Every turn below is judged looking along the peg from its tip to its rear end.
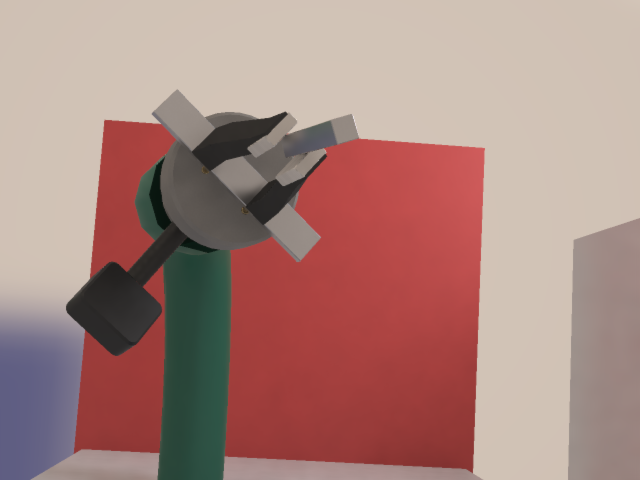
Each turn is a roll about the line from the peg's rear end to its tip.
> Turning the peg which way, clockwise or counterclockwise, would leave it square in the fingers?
Counterclockwise
